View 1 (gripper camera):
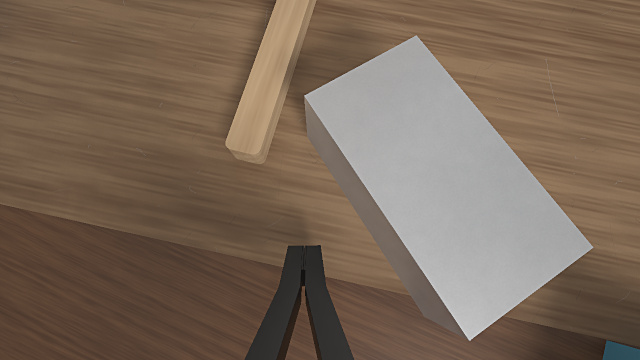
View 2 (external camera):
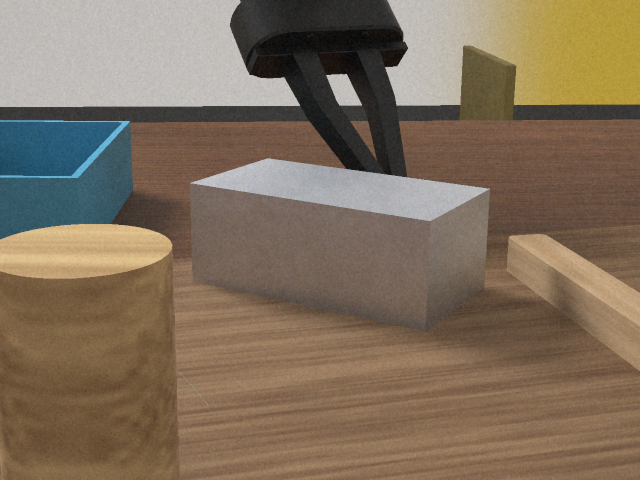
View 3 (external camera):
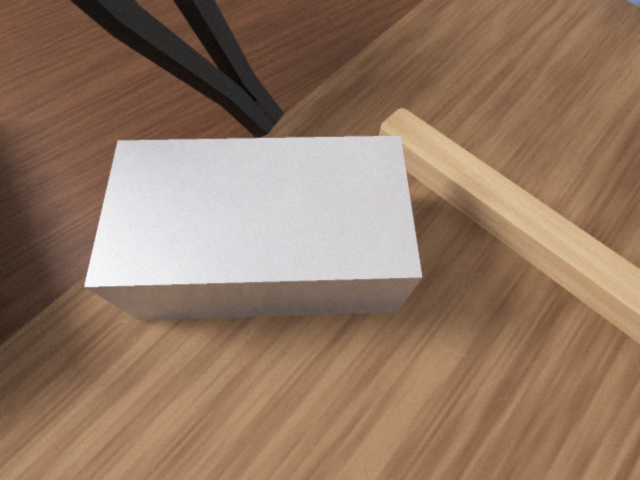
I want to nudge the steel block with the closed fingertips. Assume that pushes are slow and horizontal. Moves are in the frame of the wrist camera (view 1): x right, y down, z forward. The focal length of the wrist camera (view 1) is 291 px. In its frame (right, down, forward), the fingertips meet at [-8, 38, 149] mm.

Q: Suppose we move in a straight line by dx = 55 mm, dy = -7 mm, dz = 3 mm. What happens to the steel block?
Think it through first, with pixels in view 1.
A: The push goes from [304, 253] to [410, 238].
In view 1, it goes mostly right.
The center of mass is at [420, 180]. Projected to the push's height, it's at [413, 185].
The push's line passes below the center of mass.
Pushing right, below the center of mass, turns it counterclockwise.
Answer: It slides, and turns counterclockwise by about 20° (seen from above).

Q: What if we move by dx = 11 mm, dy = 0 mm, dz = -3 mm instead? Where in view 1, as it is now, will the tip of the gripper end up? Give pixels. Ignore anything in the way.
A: [326, 255]
